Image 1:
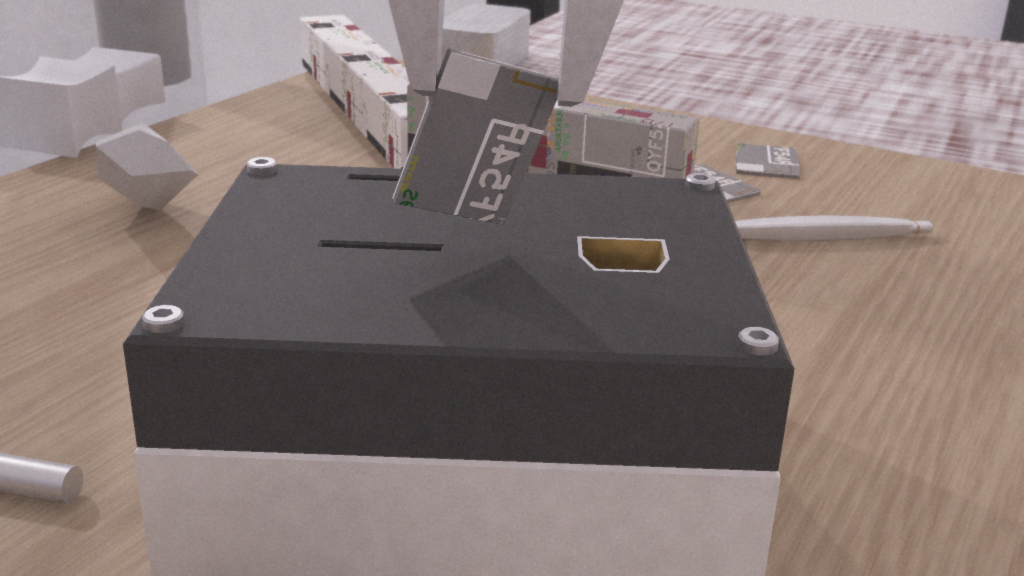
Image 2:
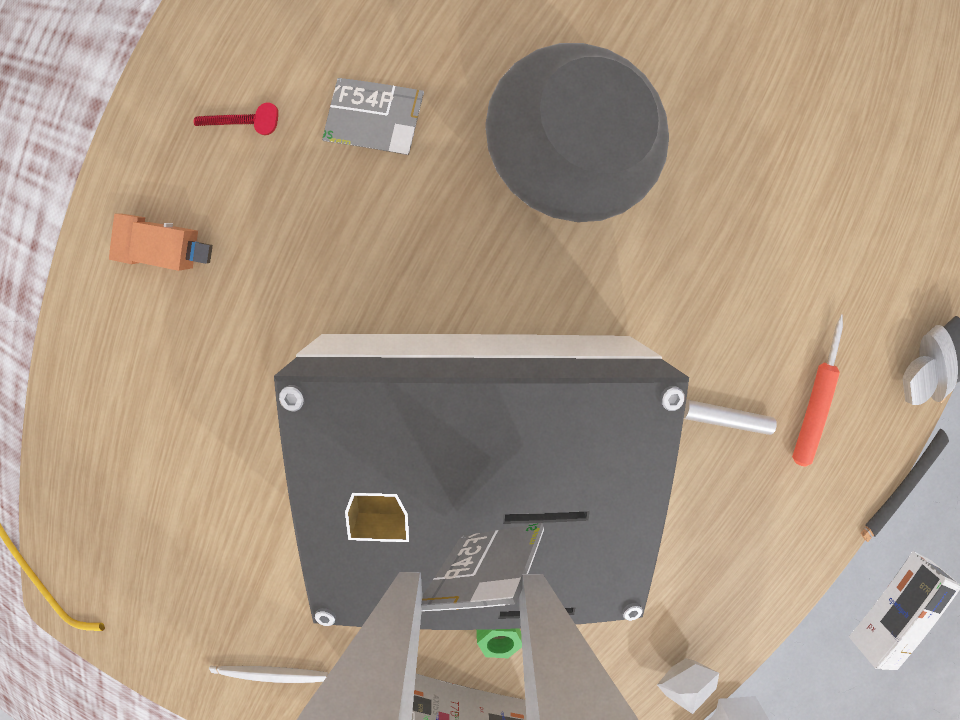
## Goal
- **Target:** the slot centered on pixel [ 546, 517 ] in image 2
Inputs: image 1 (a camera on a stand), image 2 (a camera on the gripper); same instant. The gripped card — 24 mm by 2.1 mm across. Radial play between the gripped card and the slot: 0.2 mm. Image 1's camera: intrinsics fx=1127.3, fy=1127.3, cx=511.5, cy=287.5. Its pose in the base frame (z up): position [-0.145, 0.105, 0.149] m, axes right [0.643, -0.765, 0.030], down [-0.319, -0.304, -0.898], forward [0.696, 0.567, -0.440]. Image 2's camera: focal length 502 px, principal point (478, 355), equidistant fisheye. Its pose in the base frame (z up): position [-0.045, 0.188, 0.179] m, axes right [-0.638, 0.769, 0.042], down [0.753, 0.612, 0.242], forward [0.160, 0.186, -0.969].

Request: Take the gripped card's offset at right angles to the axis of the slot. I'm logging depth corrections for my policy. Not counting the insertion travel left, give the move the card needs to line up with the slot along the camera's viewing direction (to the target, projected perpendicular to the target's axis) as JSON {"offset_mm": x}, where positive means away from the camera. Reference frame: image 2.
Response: {"offset_mm": 3.9}

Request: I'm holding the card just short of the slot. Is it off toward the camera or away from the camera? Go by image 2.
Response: It's off toward the camera.

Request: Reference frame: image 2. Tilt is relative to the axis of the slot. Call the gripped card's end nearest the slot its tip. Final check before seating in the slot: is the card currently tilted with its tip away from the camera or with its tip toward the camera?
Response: It is tilted with its tip 6° away from the camera.

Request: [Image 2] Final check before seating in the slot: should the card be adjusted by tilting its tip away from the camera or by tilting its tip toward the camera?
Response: It should be adjusted by tilting its tip 6° toward the camera.

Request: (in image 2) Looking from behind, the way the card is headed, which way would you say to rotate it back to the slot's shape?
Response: Clockwise.

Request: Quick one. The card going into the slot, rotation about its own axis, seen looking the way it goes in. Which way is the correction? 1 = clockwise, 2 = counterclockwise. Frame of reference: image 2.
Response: 1

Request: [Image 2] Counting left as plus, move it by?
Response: -13.2 mm

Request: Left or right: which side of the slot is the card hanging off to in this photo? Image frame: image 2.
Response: left

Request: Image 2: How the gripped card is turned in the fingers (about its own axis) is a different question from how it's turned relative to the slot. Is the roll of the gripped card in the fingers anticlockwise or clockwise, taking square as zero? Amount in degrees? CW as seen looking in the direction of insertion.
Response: Anticlockwise, 22°
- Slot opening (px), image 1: (381, 245)
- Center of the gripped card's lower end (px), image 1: (449, 212)
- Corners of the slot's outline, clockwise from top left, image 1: (322, 240), (441, 245), (440, 250), (320, 245)
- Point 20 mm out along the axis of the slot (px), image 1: (378, 151)
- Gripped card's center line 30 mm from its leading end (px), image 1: (503, 75)
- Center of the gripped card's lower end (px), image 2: (501, 532)
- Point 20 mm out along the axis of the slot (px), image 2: (559, 558)
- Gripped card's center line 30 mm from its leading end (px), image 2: (467, 600)
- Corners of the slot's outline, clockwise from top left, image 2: (505, 515), (587, 512), (586, 519), (504, 522)
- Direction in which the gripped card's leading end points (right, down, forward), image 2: [0.30, -0.21, 0.93]
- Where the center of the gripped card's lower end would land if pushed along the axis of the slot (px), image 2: (499, 517)
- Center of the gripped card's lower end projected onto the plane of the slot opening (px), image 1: (448, 249)

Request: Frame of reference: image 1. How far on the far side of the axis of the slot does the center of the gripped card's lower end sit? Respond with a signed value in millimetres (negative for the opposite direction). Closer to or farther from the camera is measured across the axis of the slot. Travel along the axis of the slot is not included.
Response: -2.1

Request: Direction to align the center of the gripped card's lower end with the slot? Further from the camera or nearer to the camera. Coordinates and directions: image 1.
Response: Further
